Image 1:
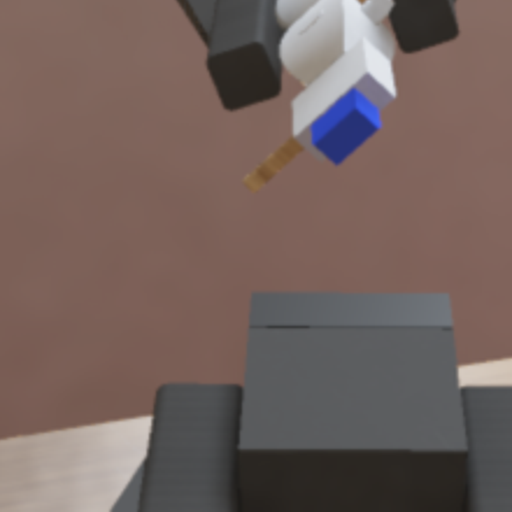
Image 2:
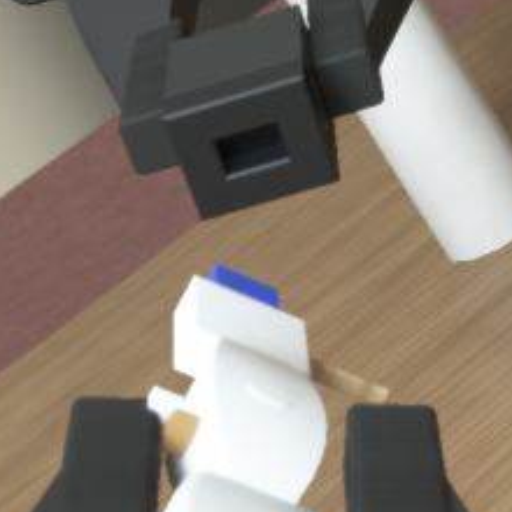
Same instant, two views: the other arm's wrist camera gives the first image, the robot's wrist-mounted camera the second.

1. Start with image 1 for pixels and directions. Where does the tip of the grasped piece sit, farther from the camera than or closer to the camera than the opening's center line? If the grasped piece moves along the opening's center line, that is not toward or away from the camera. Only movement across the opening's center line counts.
Closer
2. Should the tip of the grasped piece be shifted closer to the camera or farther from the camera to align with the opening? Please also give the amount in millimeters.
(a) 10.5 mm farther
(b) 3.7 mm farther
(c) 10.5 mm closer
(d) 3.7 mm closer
b
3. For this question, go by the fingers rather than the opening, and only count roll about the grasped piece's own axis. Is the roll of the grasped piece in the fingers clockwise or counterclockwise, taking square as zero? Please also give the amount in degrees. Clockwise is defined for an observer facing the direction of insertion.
Clockwise, 25 degrees
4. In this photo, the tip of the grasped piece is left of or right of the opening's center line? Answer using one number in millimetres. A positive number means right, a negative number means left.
0.2
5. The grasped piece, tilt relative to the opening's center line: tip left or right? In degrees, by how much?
Right, 2 degrees
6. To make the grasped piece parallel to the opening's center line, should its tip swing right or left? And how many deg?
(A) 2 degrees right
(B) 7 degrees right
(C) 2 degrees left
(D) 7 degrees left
C
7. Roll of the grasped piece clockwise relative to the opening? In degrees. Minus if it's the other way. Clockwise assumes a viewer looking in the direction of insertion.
45
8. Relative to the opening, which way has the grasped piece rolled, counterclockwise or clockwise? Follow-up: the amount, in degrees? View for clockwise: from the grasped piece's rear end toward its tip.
Clockwise, 45 degrees
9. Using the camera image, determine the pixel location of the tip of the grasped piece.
(346, 137)
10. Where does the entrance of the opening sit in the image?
(349, 361)
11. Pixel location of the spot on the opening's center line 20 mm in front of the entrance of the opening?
(347, 252)
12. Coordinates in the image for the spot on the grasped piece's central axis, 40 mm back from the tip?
(332, 3)
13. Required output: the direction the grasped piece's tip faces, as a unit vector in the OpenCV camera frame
[0.05, 0.35, -0.93]
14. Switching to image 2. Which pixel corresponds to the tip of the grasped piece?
(238, 291)
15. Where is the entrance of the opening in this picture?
(251, 150)
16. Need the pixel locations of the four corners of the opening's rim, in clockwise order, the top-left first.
(214, 142), (276, 124), (288, 159), (227, 177)
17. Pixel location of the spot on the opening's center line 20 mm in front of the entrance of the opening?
(251, 230)
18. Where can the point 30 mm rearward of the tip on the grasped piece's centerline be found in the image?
(247, 469)
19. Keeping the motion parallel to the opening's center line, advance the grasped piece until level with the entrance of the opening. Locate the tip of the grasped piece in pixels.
(241, 124)
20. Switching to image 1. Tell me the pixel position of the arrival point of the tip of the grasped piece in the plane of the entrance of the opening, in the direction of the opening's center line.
(350, 326)
